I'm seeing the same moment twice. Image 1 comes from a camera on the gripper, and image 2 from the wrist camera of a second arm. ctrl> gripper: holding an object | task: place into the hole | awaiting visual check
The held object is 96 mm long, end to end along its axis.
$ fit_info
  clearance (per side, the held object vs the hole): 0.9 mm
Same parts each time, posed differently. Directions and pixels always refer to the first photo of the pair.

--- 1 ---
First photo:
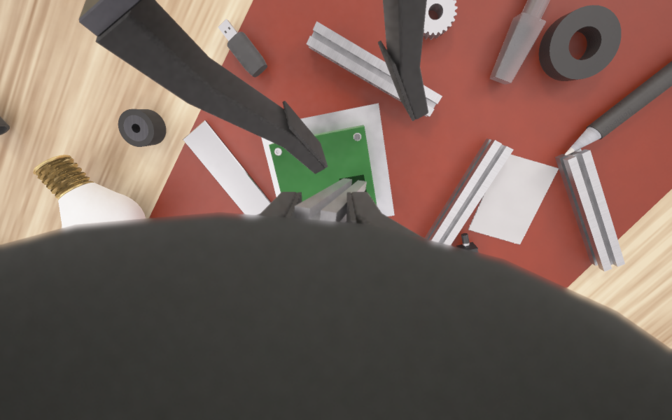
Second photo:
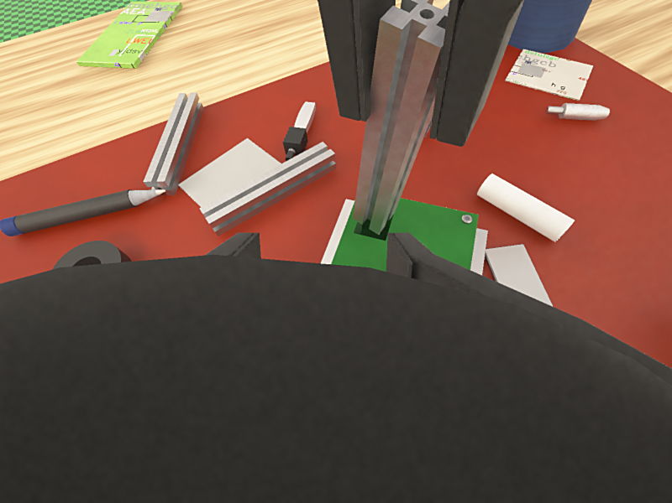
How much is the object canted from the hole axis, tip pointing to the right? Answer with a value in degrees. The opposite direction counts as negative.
8
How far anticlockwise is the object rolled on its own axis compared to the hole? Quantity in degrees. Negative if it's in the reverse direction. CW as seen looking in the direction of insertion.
-17
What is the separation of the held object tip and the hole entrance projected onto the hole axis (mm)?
7.0 mm

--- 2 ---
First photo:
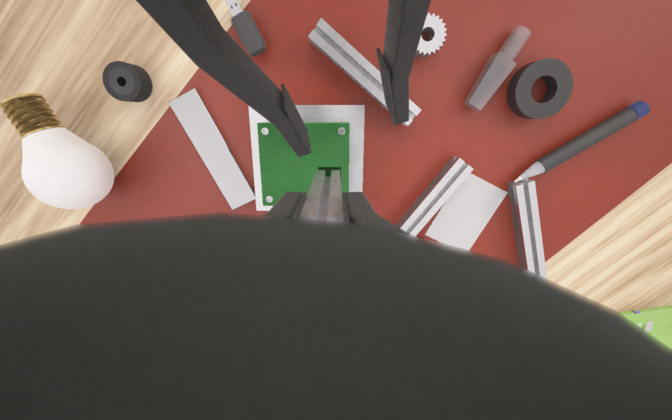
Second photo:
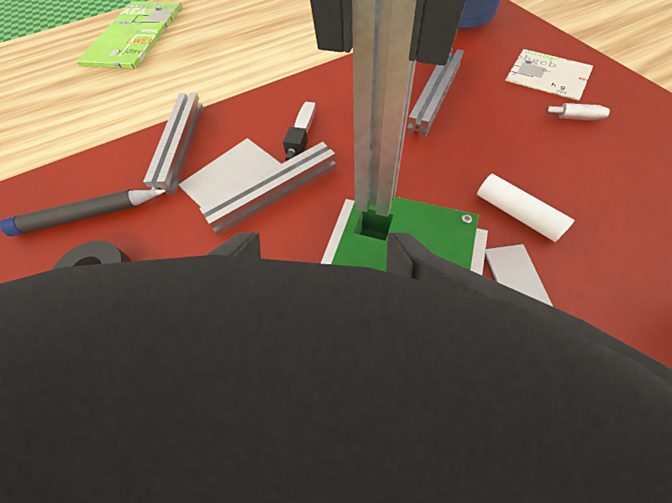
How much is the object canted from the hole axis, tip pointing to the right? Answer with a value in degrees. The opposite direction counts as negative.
0
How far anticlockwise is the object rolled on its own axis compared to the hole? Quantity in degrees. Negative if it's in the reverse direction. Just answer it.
0
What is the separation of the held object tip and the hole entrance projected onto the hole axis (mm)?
22.2 mm

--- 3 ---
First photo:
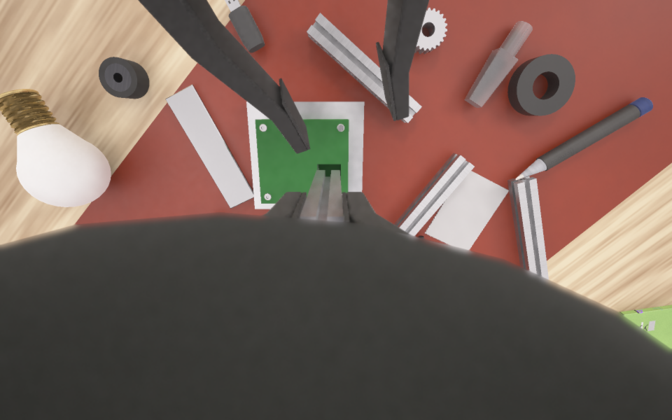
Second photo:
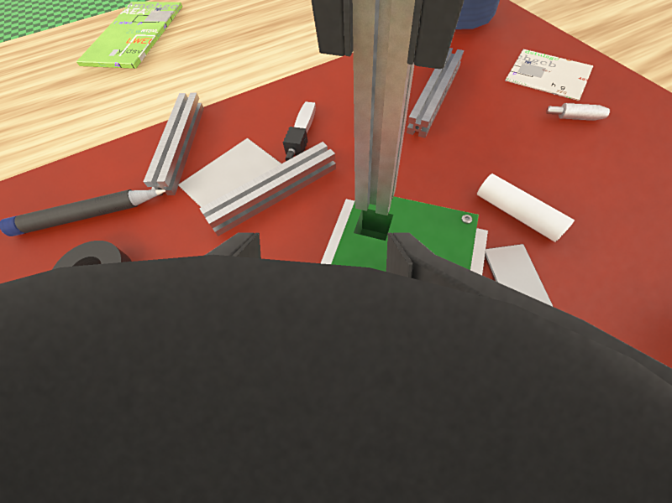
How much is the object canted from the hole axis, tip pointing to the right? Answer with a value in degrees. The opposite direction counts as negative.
0
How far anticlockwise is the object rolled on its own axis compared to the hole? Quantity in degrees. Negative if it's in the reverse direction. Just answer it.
0
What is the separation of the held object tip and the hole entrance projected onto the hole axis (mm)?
19.9 mm

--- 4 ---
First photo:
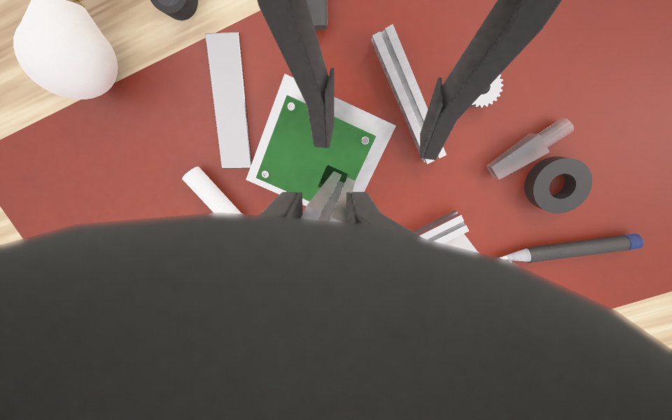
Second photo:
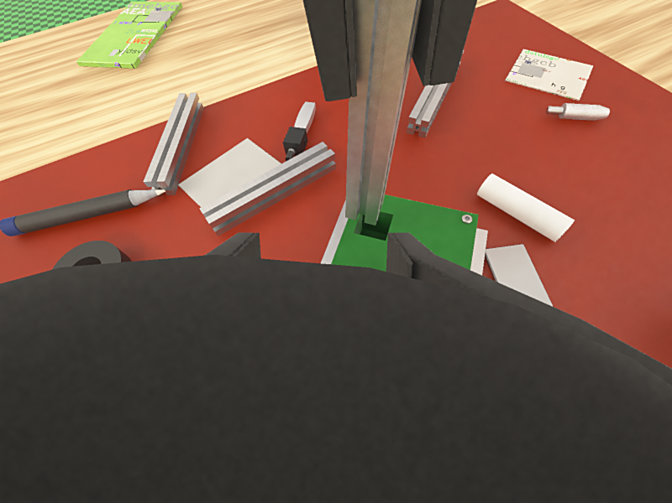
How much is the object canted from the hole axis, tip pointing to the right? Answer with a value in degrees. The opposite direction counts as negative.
3
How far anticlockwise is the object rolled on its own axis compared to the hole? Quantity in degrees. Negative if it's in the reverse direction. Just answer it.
0
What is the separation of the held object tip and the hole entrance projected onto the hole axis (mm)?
10.8 mm

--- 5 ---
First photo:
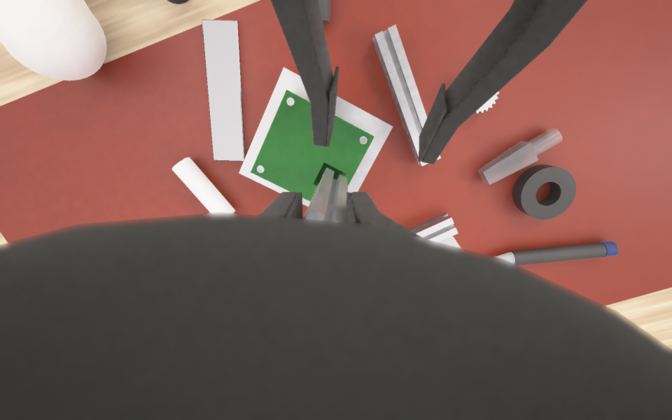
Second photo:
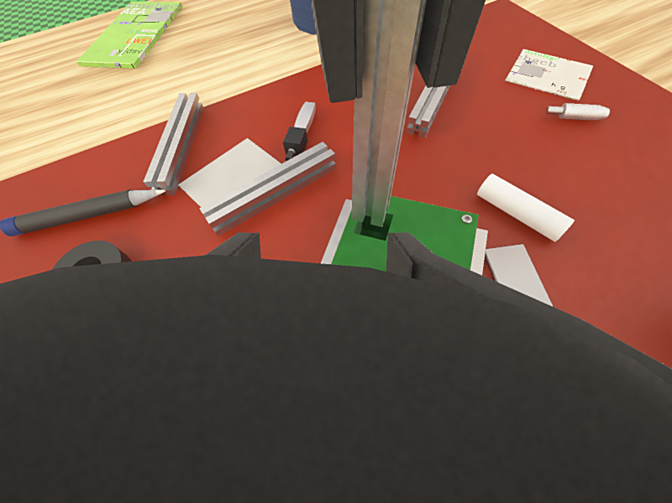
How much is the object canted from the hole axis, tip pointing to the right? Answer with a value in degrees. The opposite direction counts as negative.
2
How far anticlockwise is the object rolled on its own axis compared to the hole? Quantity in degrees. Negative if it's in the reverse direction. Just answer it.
0
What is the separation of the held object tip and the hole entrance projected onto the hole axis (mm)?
10.4 mm

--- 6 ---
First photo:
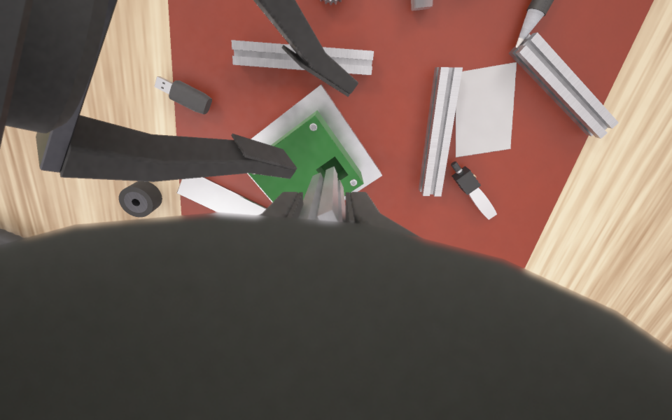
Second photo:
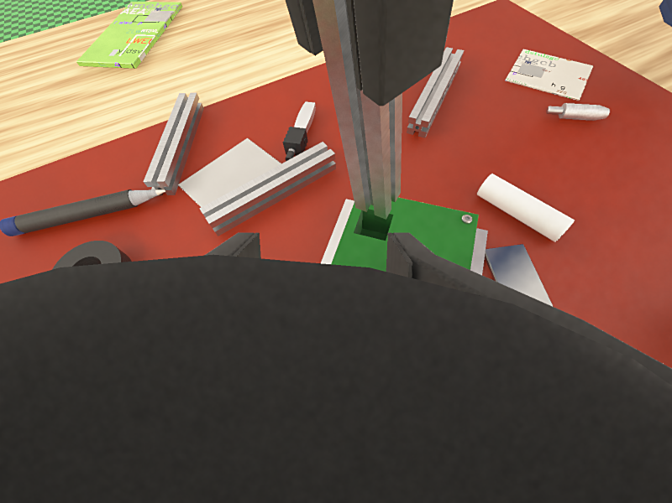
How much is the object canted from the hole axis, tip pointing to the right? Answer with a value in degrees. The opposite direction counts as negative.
0
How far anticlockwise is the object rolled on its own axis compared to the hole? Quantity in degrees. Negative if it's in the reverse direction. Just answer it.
-11
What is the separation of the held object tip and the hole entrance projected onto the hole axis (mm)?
22.0 mm
